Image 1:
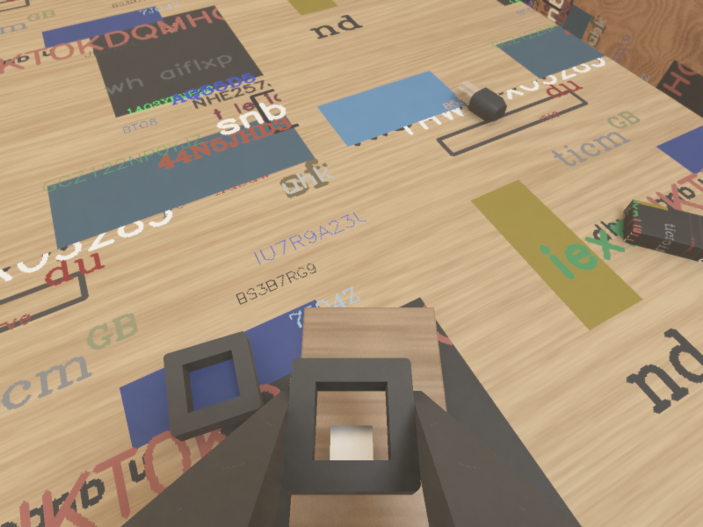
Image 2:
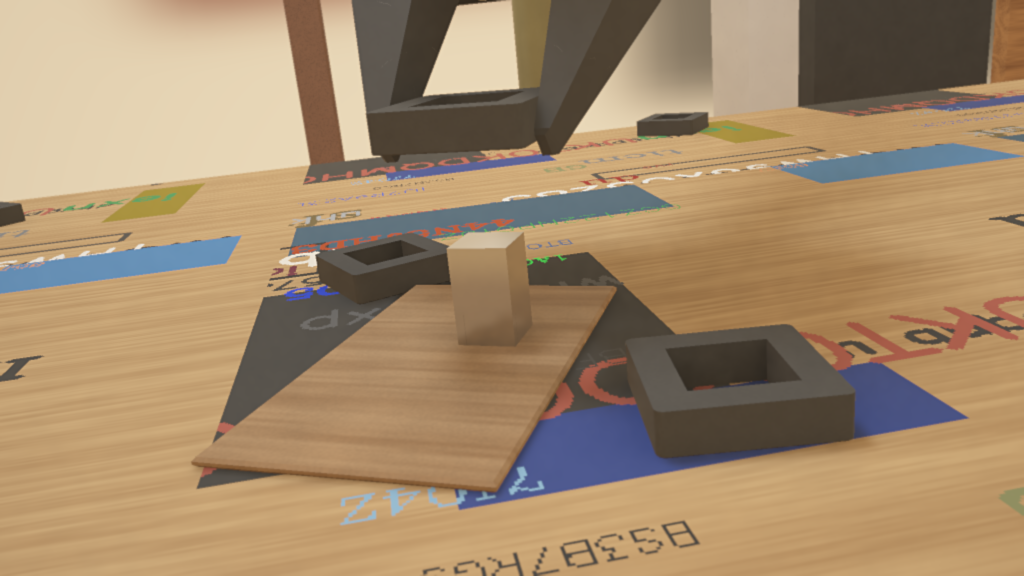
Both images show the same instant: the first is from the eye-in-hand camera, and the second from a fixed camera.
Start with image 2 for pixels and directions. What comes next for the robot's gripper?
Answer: It's lined up and straight, so guide it straight on.
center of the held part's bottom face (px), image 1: (351, 426)
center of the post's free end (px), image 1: (351, 448)
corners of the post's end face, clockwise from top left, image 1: (330, 425), (372, 425), (373, 471), (329, 471)
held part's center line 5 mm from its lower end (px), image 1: (351, 422)
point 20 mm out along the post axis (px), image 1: (351, 435)
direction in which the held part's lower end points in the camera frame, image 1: [0.00, 0.56, 0.83]
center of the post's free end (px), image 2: (486, 239)
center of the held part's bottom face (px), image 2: (472, 139)
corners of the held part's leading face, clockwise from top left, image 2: (368, 156), (431, 132), (566, 124), (524, 149)
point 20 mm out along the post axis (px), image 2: (477, 159)
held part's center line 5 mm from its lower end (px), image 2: (470, 118)
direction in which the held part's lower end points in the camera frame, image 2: [0.09, 0.95, 0.30]
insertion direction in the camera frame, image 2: [0.09, 0.95, 0.30]
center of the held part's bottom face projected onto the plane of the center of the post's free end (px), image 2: (483, 241)
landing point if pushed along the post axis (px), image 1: (351, 443)
